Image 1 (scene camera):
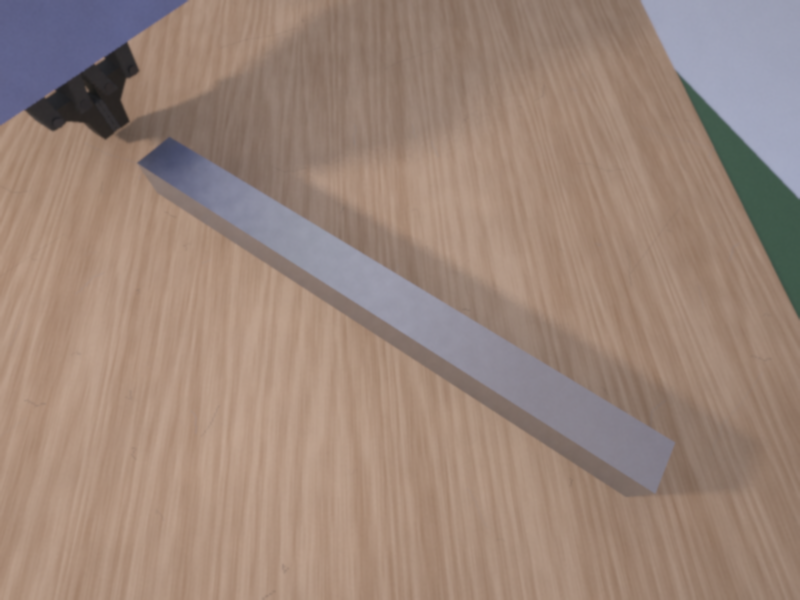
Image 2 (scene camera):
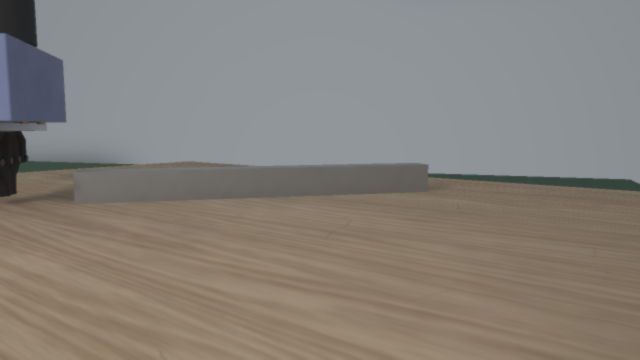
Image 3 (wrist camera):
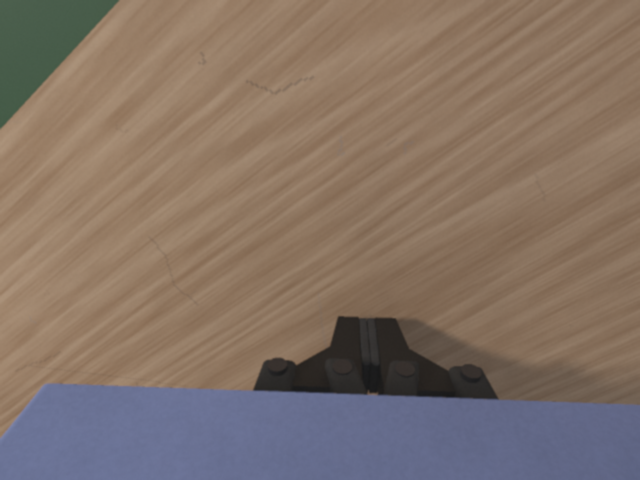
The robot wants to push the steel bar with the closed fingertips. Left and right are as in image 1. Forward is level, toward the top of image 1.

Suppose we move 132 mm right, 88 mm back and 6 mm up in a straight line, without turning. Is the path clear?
No
